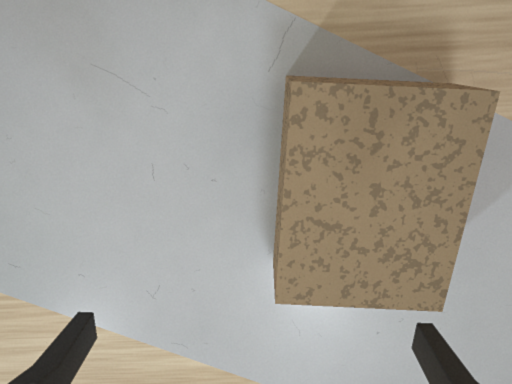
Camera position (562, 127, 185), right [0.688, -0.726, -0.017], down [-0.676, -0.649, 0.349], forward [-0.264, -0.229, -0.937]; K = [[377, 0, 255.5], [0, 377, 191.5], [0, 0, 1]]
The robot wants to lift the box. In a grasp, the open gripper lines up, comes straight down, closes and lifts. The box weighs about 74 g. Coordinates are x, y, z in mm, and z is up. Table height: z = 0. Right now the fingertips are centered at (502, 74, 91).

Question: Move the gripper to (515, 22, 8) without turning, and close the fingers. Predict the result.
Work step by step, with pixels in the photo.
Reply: Open fingertips: (252, 259) and (435, 265)
Their height above the table: 8 mm
Way in: clear.
The fingers overlap it by 30 mm from their tips.
Width at the pads: 78 mm
Once gripped, the pads press on it head-on.
Weight: about 74 g
Center of mass: (364, 193), 44 mm horizontally from the middle of where it's gripped
The pads can hold that.
Answer: It's held firmly, and lifts cleanly.

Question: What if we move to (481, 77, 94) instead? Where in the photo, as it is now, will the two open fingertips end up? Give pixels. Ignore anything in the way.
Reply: (44, 364) and (356, 374)

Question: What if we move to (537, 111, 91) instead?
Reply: (56, 165) and (432, 176)

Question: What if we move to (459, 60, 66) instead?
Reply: (87, 365) and (328, 373)

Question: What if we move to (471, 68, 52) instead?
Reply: (102, 313) and (330, 320)
